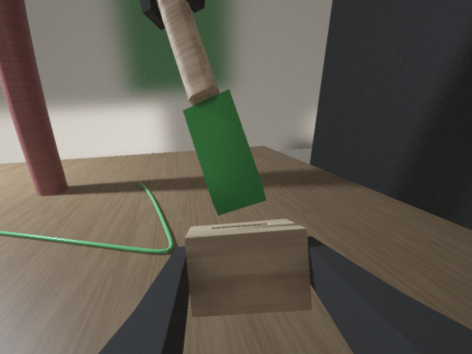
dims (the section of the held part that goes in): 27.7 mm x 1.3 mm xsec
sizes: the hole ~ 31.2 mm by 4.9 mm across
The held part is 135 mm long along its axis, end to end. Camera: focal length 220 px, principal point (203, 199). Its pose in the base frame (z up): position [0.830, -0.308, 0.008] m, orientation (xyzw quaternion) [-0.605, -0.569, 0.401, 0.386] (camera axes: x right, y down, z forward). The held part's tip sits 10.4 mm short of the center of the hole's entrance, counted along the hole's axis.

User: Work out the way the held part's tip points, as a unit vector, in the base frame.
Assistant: [0.46, 0.25, -0.85]
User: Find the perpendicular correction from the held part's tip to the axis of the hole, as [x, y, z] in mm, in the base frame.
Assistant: [-6.7, -0.2, -2.3]
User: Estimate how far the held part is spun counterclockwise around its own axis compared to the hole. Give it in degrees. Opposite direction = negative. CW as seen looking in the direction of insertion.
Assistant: -12
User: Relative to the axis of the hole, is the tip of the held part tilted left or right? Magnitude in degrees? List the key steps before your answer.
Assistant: Tip at (241, 208)
50 mm back along its center line: (212, 120)
If it were straight, that would be at (233, 111)
The difference has a component of 22.5 px left
At about 1.92 px/mm, that's 22.5 / 1.92 = 11.7 mm
Its back end leans asin(11.7 / 50) = 14° that way, so its tip points right
So: right, 14 deg
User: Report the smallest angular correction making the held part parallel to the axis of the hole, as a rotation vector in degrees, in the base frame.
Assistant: [-12, 9, -4]
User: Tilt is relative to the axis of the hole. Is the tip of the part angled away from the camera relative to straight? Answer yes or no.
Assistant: no
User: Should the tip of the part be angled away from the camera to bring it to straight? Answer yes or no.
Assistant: yes
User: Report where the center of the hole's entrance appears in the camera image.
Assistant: (240, 225)
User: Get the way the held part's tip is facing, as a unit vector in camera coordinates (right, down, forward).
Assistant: [0.30, 0.95, -0.09]
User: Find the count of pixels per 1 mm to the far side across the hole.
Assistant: 0.3
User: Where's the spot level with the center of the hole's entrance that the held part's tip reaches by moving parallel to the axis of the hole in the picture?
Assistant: (243, 228)
